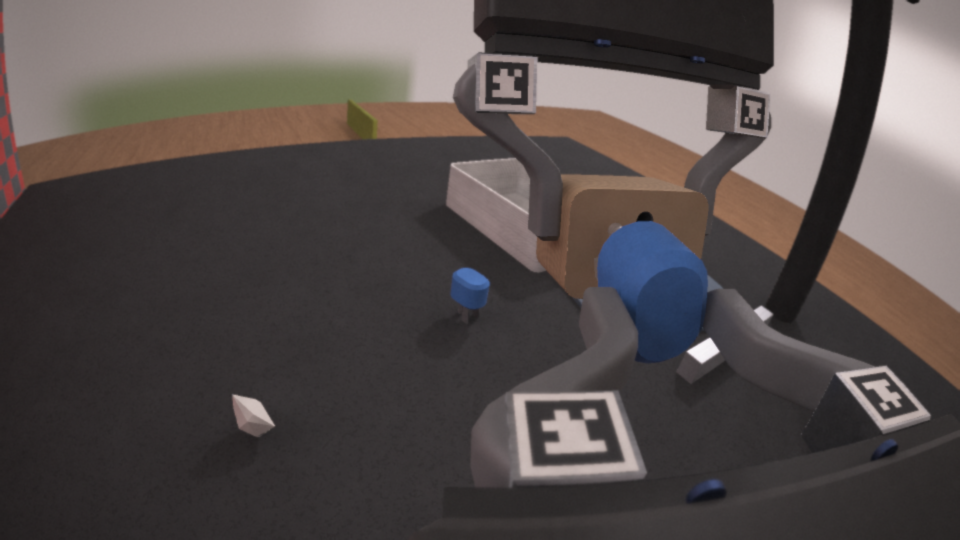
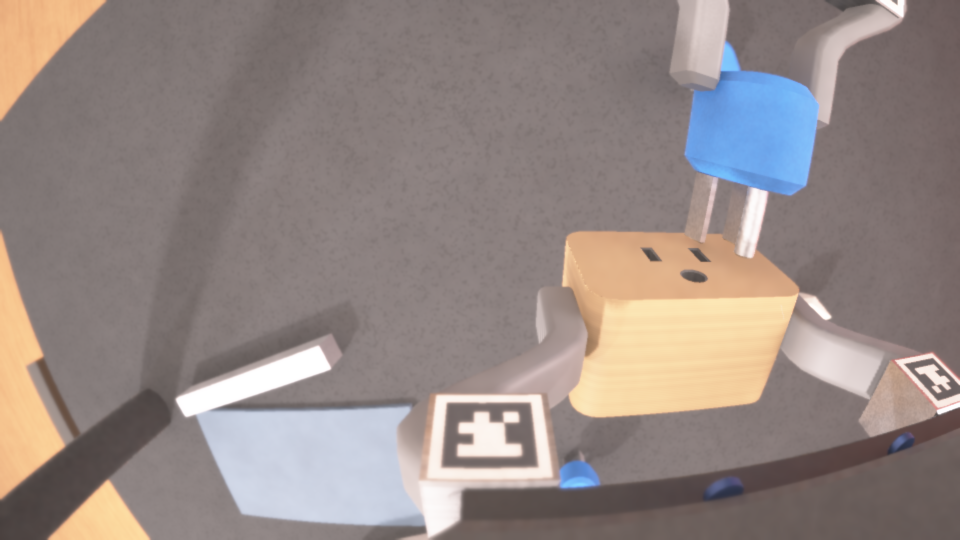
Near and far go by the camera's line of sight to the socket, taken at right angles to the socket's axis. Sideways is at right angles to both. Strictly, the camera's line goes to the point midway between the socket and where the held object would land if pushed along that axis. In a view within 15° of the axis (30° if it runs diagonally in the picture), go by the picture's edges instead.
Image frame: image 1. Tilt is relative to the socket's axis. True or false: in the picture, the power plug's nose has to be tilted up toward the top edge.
False

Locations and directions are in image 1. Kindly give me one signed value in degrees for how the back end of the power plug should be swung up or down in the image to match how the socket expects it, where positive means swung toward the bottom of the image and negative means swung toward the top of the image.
-9°

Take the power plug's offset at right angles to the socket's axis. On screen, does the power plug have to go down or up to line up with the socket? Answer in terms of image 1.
Up

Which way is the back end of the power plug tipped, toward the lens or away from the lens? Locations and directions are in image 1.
Toward the lens

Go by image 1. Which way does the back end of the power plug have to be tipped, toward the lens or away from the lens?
Away from the lens

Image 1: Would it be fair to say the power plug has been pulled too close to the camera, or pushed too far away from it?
pulled

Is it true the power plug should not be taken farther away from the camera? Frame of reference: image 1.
No

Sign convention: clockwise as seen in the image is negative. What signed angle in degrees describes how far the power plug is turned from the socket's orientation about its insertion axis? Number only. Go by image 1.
12

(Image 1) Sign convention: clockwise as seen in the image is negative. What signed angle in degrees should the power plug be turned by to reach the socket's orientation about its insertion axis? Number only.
-12

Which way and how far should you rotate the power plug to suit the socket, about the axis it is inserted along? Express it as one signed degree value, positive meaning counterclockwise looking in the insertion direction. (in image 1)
-12°
